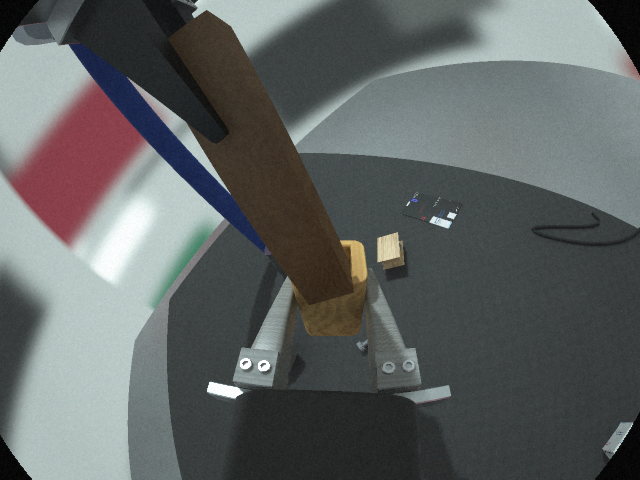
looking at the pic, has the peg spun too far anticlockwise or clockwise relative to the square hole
anticlockwise
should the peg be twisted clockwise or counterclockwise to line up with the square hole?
clockwise
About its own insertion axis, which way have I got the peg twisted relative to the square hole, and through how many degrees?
Counterclockwise, through 6 degrees.
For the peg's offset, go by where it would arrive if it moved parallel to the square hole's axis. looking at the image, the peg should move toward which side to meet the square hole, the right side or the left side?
the right side
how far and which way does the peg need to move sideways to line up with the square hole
1.6 mm right
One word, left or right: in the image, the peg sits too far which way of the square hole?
left
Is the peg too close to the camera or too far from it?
Too close
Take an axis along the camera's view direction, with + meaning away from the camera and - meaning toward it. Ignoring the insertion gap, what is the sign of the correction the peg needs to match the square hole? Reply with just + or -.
+
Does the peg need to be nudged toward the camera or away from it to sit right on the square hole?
Away from it
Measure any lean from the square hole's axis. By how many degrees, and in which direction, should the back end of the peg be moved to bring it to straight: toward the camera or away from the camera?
6°, toward the camera
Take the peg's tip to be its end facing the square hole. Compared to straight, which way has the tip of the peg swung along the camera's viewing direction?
Toward the camera
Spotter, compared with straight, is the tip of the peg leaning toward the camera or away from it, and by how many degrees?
Toward the camera, 6°
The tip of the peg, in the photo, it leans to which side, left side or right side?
right
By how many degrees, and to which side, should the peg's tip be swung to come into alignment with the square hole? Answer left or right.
17 degrees, left
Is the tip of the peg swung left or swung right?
It's swung right.
